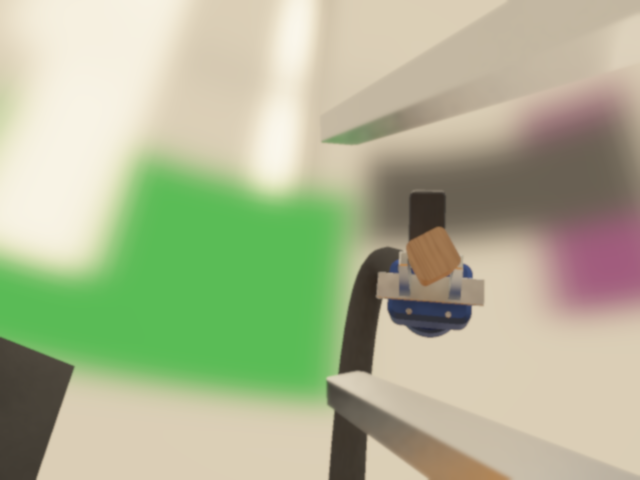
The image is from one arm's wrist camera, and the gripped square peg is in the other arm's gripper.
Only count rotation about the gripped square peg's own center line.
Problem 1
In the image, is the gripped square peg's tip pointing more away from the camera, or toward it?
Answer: toward
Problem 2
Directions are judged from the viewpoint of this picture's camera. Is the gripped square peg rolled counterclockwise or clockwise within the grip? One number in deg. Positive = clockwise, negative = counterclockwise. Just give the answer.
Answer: -31.2
